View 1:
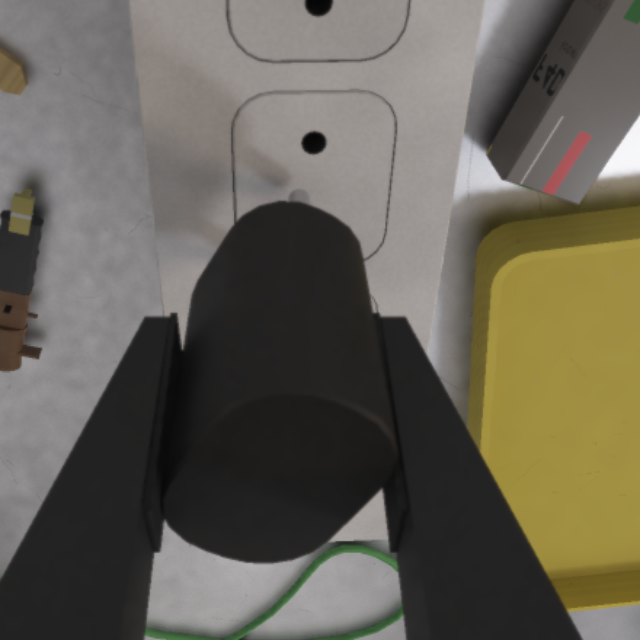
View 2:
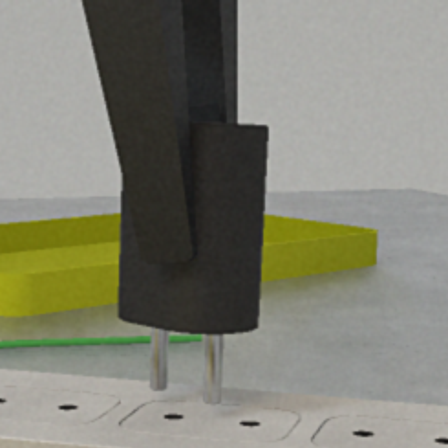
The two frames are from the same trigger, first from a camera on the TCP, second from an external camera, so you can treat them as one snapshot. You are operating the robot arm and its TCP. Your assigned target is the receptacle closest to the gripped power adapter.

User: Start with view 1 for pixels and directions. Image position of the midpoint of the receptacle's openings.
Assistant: [312, 185]

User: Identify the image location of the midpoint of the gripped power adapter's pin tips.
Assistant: [275, 232]

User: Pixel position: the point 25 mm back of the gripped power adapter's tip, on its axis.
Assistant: [275, 305]

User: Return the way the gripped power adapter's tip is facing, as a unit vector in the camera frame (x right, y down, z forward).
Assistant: [0.00, -0.57, 0.82]

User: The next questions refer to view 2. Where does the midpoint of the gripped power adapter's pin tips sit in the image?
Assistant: [184, 396]

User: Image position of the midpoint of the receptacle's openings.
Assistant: [211, 420]

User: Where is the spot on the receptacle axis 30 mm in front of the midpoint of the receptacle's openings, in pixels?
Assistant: [214, 295]

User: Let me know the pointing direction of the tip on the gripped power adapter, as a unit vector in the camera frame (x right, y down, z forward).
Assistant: [-0.04, 0.97, 0.23]

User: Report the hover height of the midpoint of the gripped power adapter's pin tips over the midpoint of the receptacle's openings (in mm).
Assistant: 3.3

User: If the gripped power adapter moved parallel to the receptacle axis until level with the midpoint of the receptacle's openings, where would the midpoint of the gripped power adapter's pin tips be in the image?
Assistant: [184, 409]

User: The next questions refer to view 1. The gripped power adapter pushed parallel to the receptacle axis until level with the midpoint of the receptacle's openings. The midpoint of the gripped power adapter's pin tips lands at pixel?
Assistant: [274, 224]

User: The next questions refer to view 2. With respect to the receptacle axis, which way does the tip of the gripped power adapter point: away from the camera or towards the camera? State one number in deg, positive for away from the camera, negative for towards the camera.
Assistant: -2

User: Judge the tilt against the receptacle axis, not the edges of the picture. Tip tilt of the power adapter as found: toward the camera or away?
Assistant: As found, the tip is tilted 2° toward the camera.

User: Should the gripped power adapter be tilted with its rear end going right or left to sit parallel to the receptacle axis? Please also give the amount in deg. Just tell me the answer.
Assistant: 1° left

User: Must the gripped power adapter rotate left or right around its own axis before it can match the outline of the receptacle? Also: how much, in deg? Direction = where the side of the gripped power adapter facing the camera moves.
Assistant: 30° right

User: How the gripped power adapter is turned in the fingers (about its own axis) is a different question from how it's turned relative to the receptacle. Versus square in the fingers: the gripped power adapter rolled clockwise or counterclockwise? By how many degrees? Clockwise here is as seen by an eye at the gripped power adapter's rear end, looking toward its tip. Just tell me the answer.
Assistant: 30° clockwise

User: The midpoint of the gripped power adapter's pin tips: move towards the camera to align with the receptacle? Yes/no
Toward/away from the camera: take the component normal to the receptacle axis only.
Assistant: Yes

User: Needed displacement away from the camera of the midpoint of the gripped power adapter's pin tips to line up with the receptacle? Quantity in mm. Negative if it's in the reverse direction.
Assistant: -9.9
